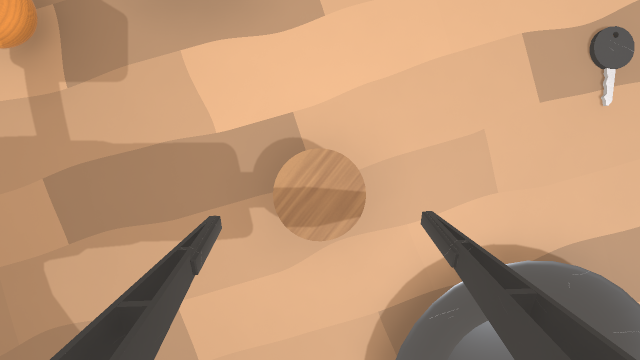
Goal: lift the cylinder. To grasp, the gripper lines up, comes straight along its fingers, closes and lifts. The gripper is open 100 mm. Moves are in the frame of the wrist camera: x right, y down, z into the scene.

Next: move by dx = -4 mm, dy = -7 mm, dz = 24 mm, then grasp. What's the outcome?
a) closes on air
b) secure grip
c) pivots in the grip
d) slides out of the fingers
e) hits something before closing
b

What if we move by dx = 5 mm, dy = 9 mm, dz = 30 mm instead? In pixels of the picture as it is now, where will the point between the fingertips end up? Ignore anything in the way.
(330, 228)

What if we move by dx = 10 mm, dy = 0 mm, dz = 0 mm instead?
(342, 219)
